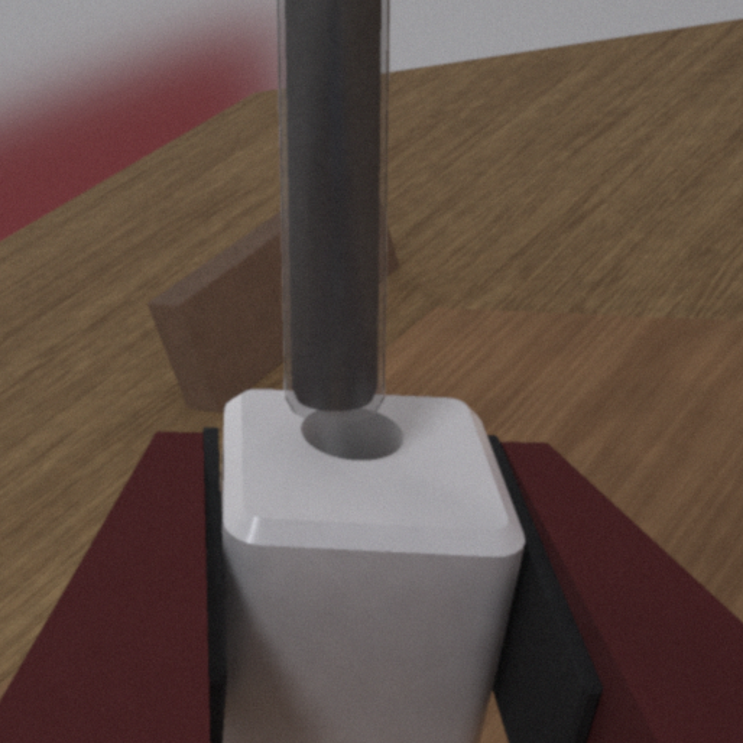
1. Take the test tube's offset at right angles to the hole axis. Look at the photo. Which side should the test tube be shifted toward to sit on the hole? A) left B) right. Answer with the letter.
B

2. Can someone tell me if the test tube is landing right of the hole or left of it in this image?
It's landing left of it.

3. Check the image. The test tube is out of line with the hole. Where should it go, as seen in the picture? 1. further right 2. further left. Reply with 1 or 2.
1

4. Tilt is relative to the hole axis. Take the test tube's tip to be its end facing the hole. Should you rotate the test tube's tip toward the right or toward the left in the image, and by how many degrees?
Toward the left, 6°

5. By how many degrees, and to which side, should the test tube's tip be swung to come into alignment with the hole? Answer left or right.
6 degrees, left

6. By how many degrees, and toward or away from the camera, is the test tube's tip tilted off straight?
7 degrees, toward the camera.

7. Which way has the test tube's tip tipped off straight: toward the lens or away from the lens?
Toward the lens, by 7°.

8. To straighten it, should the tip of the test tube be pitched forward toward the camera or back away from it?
The tip should be pitched back away from the camera.

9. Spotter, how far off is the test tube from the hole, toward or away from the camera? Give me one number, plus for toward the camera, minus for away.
+3.6 mm
